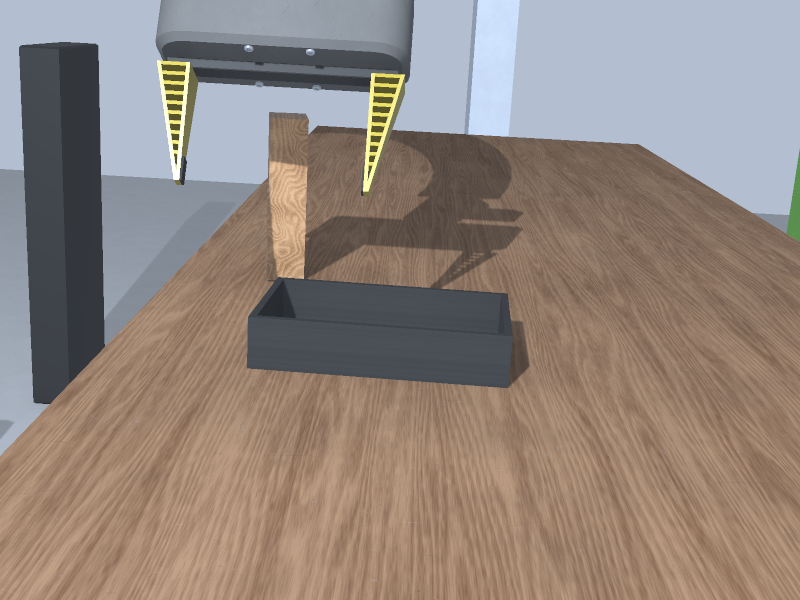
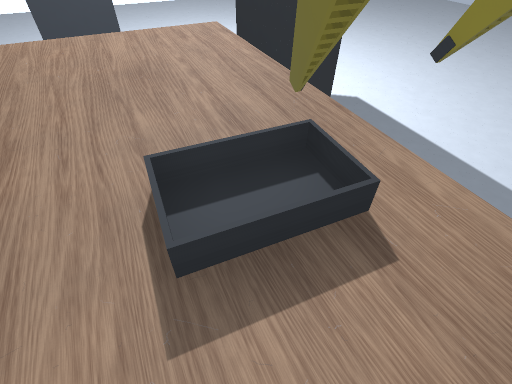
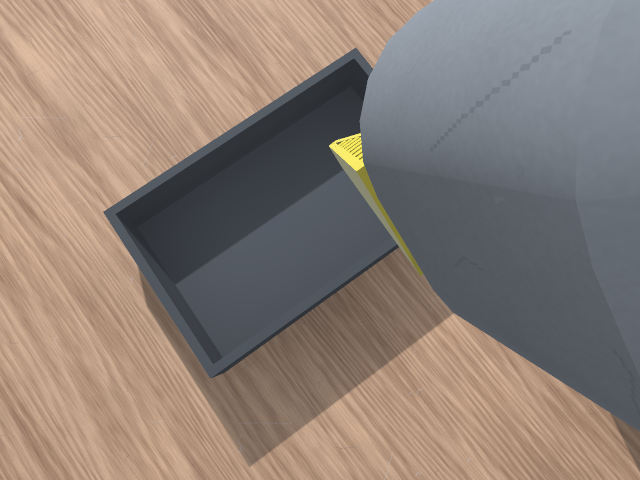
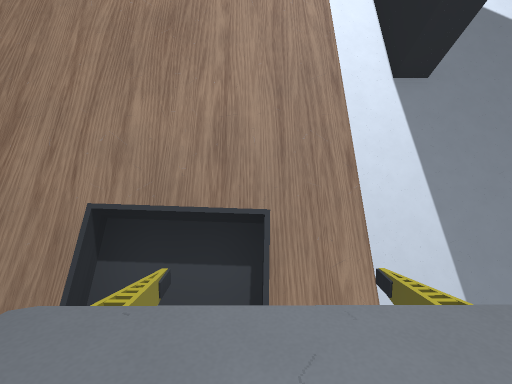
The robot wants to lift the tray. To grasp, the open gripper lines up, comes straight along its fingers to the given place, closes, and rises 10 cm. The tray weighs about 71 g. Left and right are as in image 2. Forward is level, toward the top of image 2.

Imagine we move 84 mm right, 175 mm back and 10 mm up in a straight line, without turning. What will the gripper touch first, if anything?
Nothing
